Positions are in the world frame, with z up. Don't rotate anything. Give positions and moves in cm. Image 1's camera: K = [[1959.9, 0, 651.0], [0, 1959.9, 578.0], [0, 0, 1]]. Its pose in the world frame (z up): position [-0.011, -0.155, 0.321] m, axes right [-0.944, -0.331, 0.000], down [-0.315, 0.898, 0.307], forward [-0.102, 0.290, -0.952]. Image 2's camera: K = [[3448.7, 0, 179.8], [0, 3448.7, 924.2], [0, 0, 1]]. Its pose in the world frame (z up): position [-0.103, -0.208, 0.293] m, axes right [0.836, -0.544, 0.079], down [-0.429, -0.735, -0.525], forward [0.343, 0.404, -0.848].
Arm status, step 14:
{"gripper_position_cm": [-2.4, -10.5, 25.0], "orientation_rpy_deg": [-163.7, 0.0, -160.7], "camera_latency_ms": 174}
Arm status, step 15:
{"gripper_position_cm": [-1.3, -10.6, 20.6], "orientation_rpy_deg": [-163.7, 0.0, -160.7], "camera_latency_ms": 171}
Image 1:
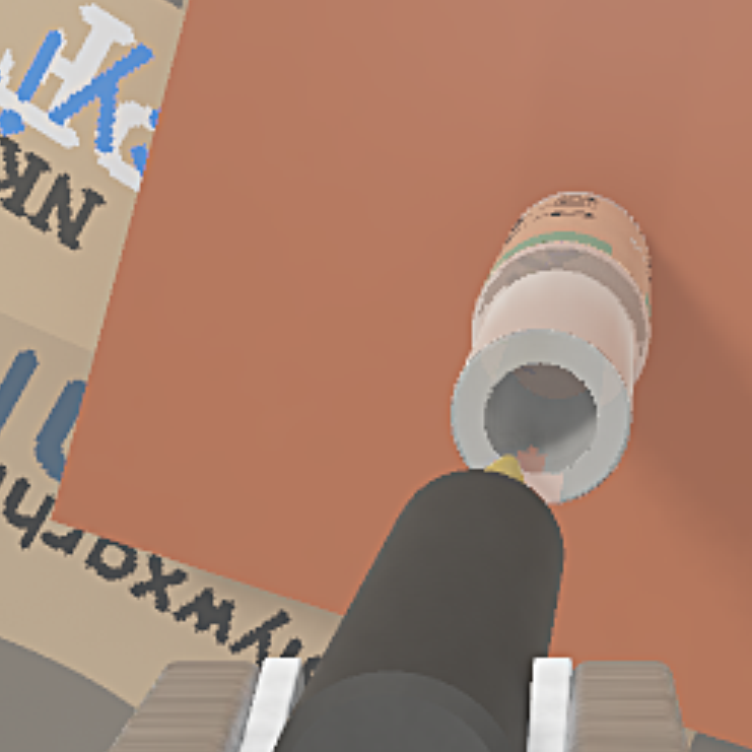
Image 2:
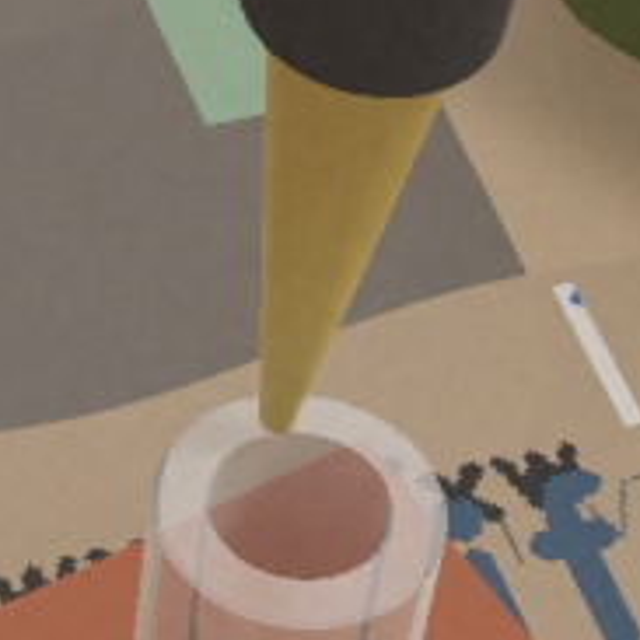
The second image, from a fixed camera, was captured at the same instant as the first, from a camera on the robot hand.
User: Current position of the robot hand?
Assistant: [-1.3, -10.6, 20.6]
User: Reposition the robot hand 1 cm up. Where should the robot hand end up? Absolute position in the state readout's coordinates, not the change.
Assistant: [-1.3, -10.6, 21.6]
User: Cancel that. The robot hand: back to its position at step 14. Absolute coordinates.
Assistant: [-2.4, -10.5, 25.0]
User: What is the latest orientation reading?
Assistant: [-163.7, 0.0, -160.7]
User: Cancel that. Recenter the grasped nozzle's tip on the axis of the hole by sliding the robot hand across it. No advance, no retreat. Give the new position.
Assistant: [-1.5, -11.1, 20.6]
